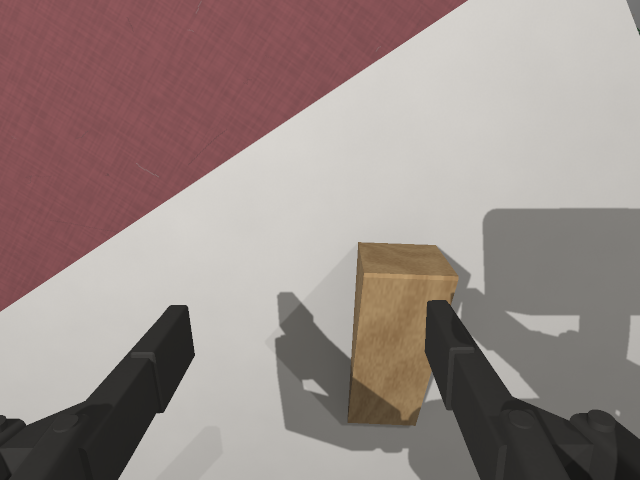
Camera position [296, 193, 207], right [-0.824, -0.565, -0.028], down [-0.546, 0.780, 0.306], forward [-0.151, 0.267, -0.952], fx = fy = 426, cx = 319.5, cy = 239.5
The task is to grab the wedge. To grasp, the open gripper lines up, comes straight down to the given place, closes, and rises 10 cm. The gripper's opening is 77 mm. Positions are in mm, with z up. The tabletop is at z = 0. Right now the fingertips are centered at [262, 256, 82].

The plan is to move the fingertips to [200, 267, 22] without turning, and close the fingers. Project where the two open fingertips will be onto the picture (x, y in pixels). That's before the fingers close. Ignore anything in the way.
[326, 348] and [483, 346]

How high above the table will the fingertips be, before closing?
22 mm

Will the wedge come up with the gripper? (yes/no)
yes

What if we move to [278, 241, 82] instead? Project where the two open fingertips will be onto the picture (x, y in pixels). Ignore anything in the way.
[171, 272] and [415, 266]

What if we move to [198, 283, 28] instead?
[312, 382] and [470, 380]
